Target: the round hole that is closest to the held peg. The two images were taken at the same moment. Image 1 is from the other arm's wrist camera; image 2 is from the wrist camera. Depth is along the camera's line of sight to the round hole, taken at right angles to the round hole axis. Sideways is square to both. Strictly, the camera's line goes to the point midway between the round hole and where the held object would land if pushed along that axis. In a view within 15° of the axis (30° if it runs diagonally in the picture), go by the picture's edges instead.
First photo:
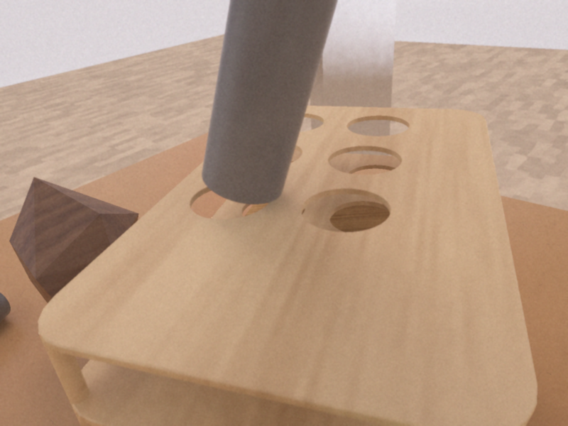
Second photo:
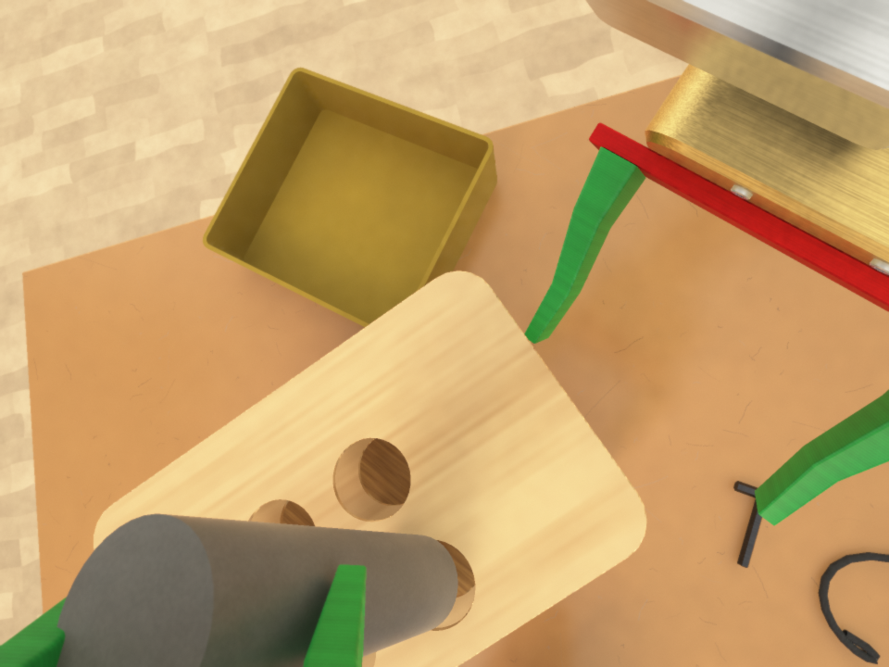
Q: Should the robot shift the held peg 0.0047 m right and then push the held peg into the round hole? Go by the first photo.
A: Not yet. That move goes the wrong way. Swing the held peg's rear end 17° left and 8° to the far side, pivoting on its tip. Move the held peg 0.0047 m left. Then guide it straight in.
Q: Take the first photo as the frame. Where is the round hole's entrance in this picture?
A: (230, 198)
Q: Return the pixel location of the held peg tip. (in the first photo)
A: (243, 180)
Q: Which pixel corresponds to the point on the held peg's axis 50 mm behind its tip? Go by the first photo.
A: (279, 19)
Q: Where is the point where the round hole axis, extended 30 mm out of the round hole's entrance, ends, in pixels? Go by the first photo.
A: (218, 108)
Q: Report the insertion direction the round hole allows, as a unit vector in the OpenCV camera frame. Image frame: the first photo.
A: [0.07, 0.86, 0.50]
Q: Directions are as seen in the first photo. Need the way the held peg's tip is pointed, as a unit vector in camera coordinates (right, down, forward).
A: [-0.24, 0.79, 0.57]
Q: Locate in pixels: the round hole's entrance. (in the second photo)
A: (432, 584)
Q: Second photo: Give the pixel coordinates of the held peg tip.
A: (416, 582)
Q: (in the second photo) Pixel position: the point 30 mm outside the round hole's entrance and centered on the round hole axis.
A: (410, 628)
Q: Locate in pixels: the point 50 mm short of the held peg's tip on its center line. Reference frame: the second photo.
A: (327, 594)
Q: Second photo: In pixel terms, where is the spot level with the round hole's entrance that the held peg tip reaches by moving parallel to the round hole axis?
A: (420, 574)
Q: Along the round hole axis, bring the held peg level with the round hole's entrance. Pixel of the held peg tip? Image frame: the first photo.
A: (245, 197)
